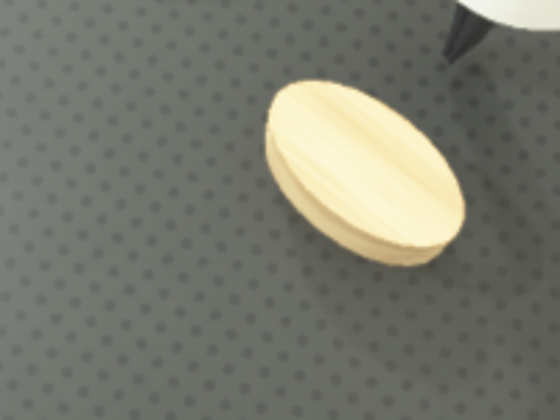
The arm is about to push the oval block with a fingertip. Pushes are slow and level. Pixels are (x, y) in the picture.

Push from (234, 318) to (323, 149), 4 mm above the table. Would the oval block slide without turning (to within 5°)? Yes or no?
No
